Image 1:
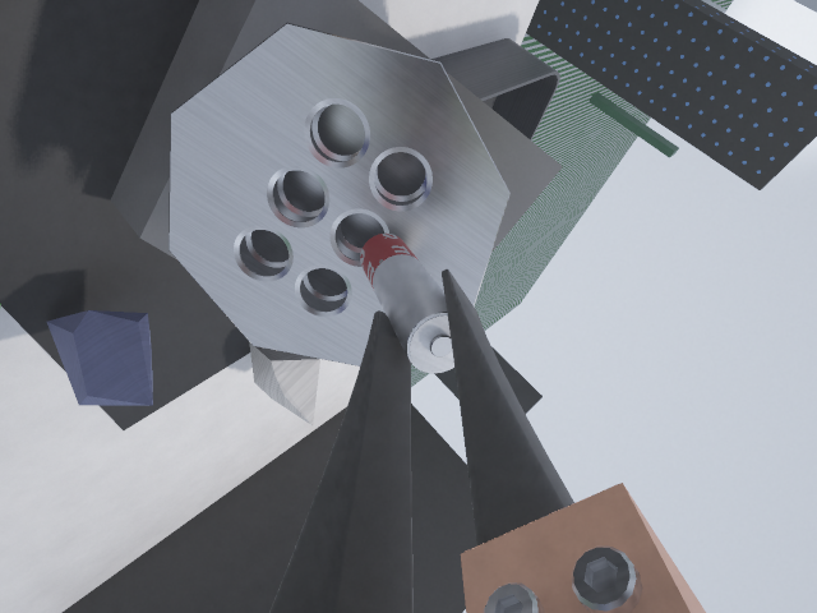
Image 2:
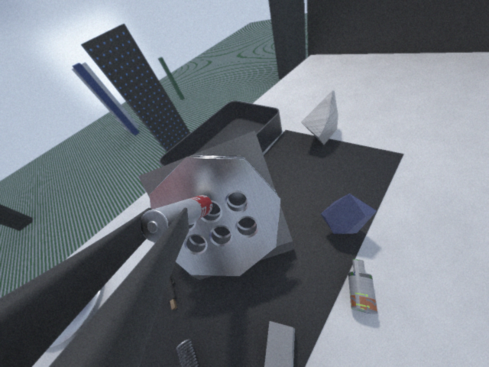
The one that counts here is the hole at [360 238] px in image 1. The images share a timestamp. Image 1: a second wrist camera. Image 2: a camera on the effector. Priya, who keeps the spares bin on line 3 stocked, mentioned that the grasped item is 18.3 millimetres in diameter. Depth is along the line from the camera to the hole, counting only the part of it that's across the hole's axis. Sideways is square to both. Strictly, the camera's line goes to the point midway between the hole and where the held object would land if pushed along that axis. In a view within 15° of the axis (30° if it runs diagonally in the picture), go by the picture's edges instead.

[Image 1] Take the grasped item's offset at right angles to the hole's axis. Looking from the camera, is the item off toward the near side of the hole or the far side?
Far side
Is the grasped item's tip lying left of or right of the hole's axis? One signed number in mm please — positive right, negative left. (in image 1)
10.3
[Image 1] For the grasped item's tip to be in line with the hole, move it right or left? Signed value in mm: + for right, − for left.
-10.3
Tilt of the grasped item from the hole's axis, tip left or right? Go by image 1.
Left
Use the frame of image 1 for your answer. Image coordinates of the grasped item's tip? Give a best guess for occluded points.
x=384, y=256
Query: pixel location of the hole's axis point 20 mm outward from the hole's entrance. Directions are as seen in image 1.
x=354, y=256
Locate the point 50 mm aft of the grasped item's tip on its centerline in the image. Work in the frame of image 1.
x=423, y=317
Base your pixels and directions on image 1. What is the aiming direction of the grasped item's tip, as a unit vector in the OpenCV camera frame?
[-0.27, -0.43, 0.86]
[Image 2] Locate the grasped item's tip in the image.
x=202, y=205
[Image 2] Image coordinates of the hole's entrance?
x=210, y=211
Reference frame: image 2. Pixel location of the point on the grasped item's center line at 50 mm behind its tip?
x=169, y=219
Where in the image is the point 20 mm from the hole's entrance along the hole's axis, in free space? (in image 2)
x=206, y=221
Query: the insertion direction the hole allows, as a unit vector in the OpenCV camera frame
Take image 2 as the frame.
[0.00, -0.24, 0.97]
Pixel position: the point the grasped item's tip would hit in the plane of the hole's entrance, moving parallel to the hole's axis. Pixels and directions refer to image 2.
x=204, y=202
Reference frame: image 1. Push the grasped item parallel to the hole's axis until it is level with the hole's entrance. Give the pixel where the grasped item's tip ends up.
x=385, y=250
